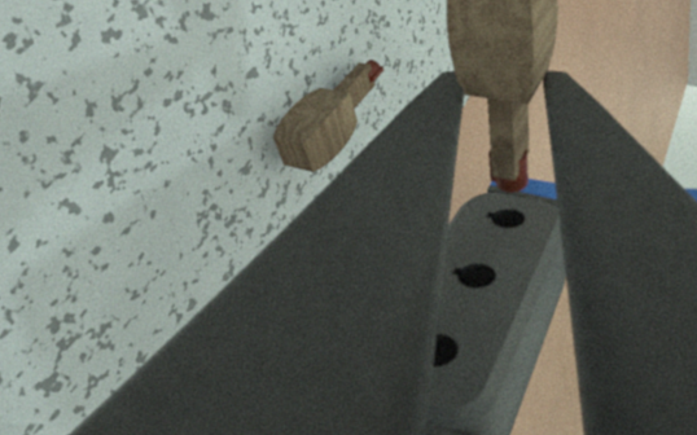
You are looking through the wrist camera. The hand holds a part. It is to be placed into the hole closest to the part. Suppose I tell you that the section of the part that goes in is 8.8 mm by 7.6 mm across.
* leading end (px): [512, 182]
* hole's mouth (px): [508, 218]
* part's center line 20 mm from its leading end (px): [508, 109]
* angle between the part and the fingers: 82 degrees
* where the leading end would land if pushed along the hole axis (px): [512, 210]
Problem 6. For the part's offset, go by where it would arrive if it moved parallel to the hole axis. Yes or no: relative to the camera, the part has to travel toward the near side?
Yes
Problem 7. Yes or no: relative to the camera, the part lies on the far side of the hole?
Yes
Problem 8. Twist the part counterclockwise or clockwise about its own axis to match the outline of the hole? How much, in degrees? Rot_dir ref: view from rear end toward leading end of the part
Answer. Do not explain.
1 degree counterclockwise
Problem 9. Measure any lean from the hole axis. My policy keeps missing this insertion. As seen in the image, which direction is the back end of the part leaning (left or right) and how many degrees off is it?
Left, 2 degrees
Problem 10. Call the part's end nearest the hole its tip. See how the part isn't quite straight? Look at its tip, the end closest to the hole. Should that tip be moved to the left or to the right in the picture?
Left
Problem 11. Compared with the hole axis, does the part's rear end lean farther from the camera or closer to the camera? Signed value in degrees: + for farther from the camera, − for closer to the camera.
-8
